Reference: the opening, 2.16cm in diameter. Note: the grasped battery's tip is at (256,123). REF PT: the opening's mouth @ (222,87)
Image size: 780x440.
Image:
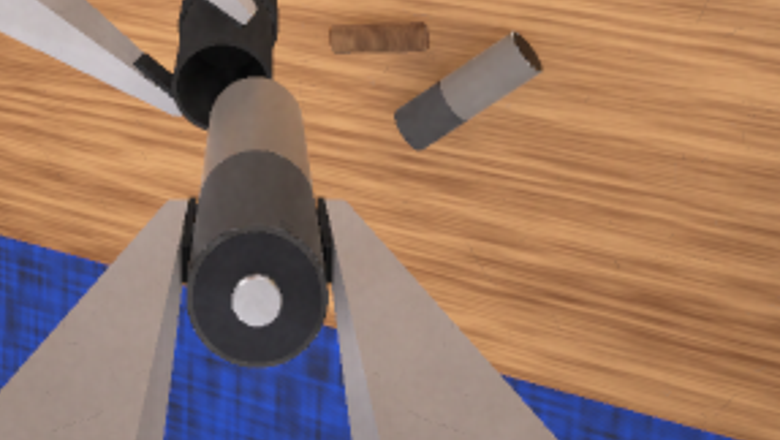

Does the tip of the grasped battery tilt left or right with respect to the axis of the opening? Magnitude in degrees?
0°
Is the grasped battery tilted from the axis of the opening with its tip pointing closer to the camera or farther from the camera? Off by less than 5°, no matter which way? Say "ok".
Farther
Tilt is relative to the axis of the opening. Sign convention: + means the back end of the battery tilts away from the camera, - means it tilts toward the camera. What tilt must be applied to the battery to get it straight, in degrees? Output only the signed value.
+12
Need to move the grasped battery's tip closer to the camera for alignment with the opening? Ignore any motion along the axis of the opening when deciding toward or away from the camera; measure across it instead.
Yes
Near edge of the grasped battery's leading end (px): (258,76)
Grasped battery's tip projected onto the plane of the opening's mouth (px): (256,102)
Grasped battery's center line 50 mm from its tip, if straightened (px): (253,287)
